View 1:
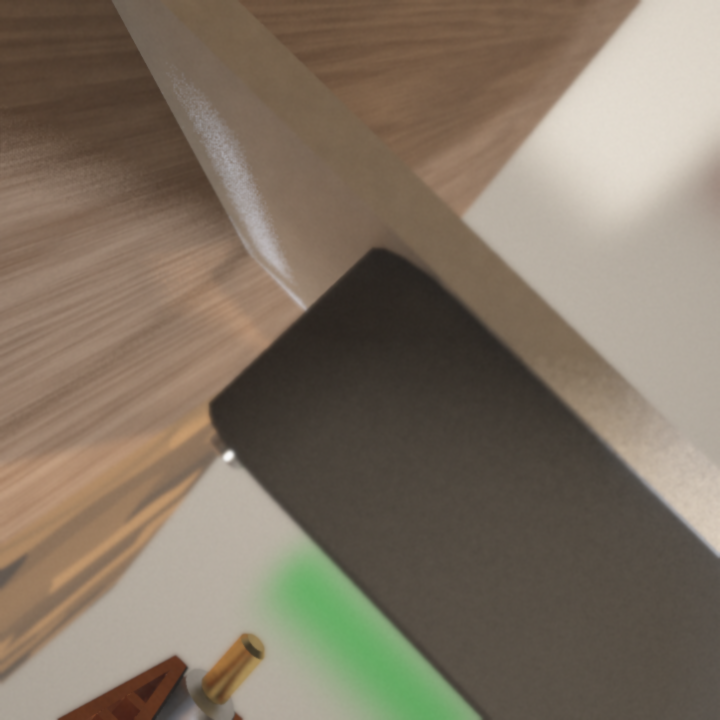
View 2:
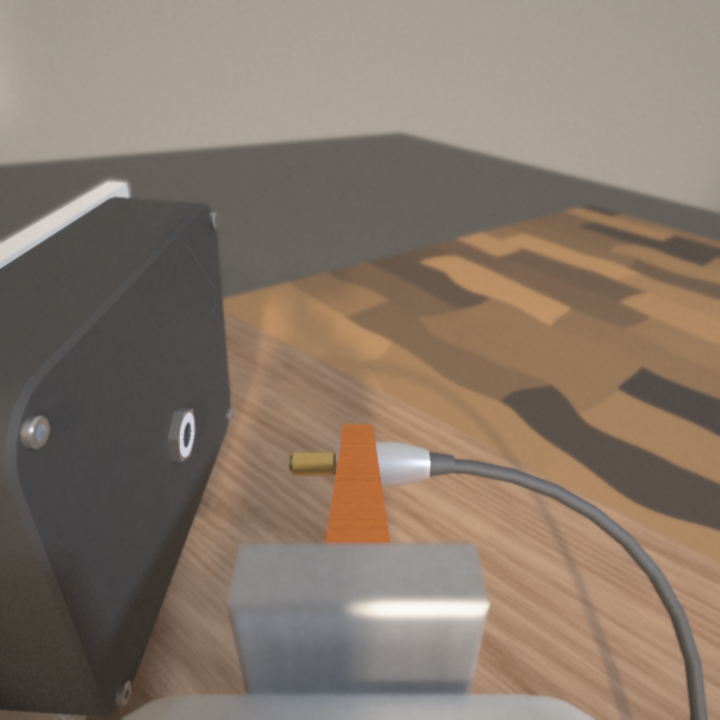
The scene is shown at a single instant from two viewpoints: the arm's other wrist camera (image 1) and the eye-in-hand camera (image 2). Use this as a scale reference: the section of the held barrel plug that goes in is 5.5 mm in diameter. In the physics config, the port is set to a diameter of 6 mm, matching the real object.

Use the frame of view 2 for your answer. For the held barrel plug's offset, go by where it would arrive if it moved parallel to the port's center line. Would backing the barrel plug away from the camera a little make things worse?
Yes
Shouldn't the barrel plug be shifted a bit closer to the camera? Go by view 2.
Yes
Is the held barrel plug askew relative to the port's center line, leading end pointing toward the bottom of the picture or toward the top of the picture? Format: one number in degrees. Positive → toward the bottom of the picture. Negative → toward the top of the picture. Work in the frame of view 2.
4
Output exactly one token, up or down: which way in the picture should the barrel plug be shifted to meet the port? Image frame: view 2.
up
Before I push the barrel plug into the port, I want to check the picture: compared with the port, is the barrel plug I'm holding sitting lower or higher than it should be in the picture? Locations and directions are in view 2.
lower
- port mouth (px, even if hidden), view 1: [382, 558]
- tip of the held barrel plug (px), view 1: [256, 642]
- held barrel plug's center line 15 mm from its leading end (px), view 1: [194, 713]
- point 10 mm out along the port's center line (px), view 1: [340, 601]
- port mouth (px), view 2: [187, 434]
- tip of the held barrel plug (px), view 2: [290, 464]
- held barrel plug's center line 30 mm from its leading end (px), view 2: [417, 464]
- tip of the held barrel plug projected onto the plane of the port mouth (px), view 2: [187, 457]
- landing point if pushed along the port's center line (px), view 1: [360, 536]
